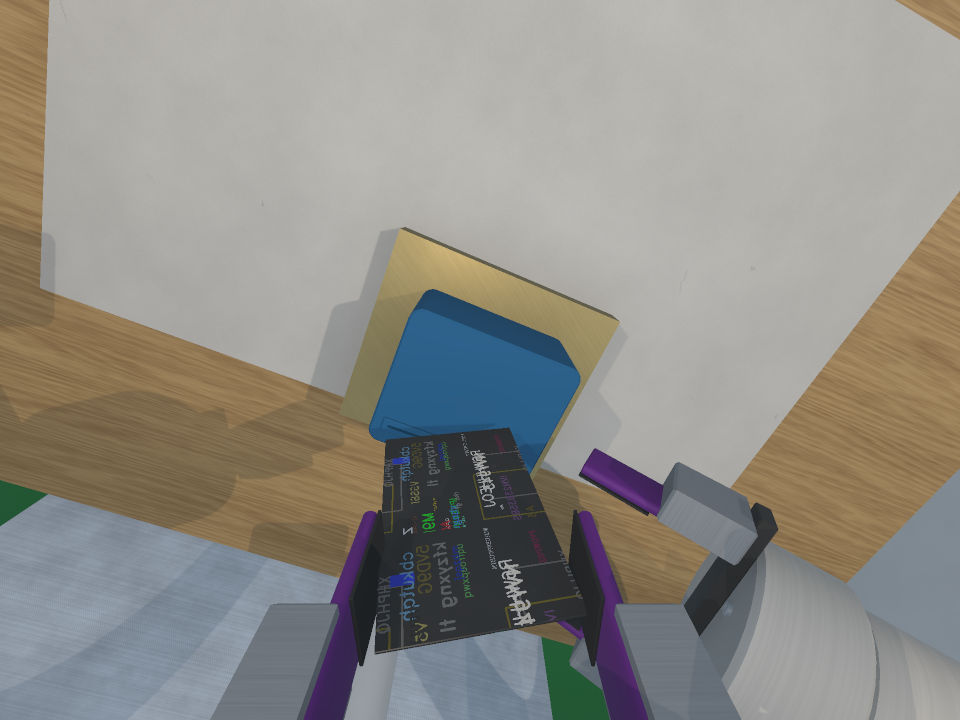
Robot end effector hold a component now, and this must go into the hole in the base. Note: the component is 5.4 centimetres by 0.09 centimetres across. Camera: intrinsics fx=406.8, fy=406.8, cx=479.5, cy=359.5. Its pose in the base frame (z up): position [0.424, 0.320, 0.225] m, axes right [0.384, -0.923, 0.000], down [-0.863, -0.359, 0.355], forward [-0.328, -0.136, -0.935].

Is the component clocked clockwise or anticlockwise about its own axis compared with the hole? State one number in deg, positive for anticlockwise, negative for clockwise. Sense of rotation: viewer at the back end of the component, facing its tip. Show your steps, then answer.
Across its tip, its midline runs from (389, 439) to (506, 428)
Matched to the hole, that would run from (391, 419) to (501, 446)
So it's rolled about 23° anticlockwise
So: 23

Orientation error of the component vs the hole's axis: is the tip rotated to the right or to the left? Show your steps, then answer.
Tip at (448, 434)
50 mm back along its center line: (465, 522)
If it were straight, that would be at (437, 515)
The difference has a component of 28.5 px to the right
At about 3.09 px/mm, that's 28.5 / 3.09 = 9.2 mm
Its back end leans asin(9.2 / 50) = 11° that way, so its tip points to the left
So: Left

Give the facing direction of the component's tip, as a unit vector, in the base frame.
[-0.01, 0.19, -0.98]

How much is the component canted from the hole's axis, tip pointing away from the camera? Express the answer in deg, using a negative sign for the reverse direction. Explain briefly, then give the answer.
Tip at (448, 434)
50 mm back along its center line: (465, 522)
If it were straight, that would be at (437, 515)
The difference has a component of 4.8 px further from the camera
At about 2.46 px/mm, that's 4.8 / 2.46 = 2.0 mm
Its back end leans asin(2.0 / 50) = 2° that way, so its tip points nearer to the camera
So: -2

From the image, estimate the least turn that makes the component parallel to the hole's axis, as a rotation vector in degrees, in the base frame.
[-11, 0, 0]

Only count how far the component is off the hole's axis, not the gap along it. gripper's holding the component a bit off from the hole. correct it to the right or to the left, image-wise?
to the left

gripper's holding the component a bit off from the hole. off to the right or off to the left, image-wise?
to the right

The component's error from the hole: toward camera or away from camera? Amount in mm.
Toward camera, 12.7 mm.

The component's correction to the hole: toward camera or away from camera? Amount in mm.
Away from camera, 12.7 mm.

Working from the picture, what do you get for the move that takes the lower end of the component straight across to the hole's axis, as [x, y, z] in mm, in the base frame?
[-12.8, -1.1, 0.0]

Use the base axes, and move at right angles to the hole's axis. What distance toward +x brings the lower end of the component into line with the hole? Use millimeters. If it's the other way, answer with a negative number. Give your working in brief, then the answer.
Move to the right ≈ -2.0 mm, along [0.24, -0.97, 0.00]
Move further from the camera ≈ 12.7 mm, along [-0.97, -0.24, 0.00]
x: -2.0 × 0.24 + 12.7 × -0.97 = -12.8 mm
So: -12.8
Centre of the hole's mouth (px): (442, 445)
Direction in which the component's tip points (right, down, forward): [-0.18, -0.41, 0.89]
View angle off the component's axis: 35 degrees

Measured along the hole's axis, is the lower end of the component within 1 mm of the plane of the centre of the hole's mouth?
No
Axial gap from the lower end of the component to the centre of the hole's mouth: 10.0 mm
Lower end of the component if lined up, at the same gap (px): (440, 457)
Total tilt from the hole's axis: 11 degrees
